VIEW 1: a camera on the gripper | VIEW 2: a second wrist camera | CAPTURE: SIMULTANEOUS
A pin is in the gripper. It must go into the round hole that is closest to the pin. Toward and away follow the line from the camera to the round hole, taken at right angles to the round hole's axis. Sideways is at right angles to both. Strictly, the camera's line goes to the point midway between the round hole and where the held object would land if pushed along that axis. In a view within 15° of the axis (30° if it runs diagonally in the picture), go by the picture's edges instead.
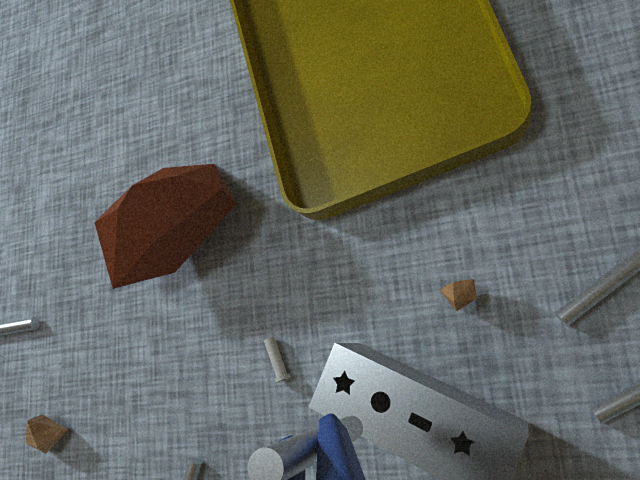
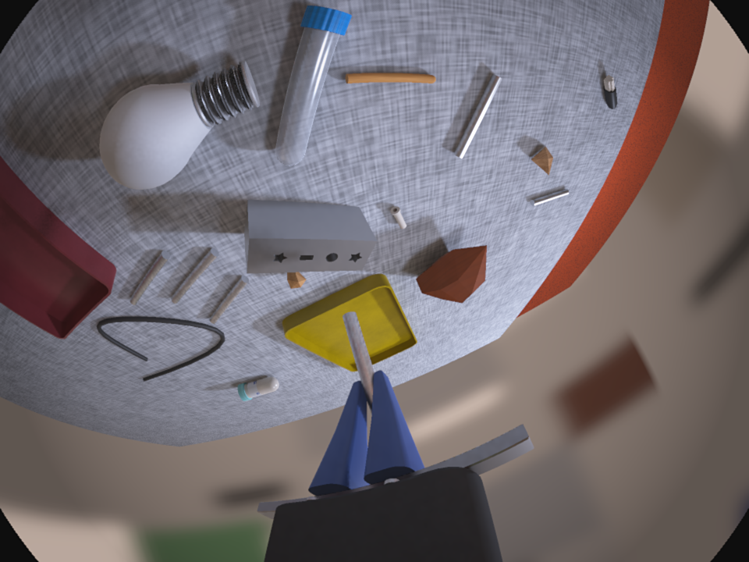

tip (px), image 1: x=351, y=428
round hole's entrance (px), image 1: x=380, y=402
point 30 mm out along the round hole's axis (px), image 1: x=360, y=409
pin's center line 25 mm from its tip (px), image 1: x=331, y=437
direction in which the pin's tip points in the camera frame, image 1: [0.30, 0.23, 0.93]
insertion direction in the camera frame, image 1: [0.36, 0.19, 0.91]
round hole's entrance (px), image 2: x=331, y=257
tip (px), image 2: x=349, y=315
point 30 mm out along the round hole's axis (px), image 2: x=344, y=291
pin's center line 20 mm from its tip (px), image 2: x=358, y=346
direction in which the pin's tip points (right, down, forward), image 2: [-0.29, -0.81, 0.51]
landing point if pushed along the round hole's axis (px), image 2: x=327, y=255
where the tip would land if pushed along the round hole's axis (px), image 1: x=386, y=411
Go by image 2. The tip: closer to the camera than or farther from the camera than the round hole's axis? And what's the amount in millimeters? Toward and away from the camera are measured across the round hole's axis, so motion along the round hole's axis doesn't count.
4.0 mm closer
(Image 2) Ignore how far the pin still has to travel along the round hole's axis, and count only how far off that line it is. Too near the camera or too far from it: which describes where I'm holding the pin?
Too near the camera.
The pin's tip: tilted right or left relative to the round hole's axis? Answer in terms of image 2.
right
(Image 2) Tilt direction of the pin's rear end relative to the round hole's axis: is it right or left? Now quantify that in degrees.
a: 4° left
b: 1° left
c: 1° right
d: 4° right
a
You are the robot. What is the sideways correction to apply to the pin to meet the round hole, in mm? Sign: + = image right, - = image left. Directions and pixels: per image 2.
+2.1 mm
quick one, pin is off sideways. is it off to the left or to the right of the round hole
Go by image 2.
to the left
